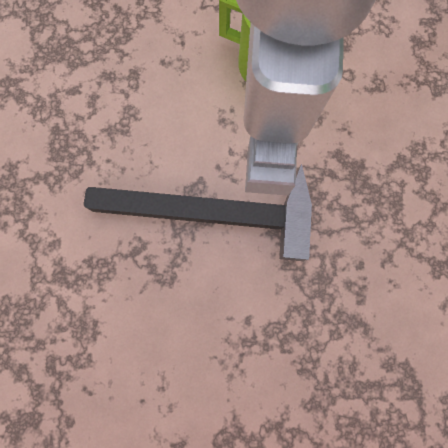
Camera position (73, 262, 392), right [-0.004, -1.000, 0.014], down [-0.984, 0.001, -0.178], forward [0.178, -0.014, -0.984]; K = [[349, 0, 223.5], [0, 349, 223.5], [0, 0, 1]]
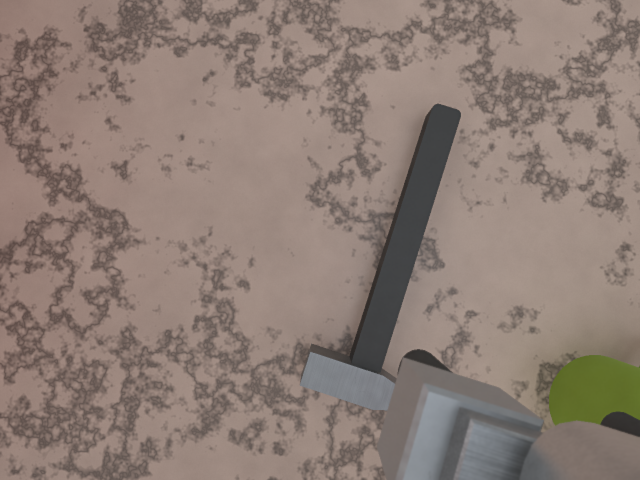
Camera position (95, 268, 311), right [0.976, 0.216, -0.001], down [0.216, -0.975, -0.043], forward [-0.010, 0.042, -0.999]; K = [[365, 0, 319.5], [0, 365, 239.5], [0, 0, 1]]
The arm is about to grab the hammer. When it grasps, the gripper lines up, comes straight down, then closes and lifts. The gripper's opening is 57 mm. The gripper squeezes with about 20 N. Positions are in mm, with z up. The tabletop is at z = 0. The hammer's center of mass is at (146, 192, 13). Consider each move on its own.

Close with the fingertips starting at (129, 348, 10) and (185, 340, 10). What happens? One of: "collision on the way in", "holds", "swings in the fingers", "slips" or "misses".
swings in the fingers

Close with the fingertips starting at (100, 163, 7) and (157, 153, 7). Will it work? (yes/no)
no
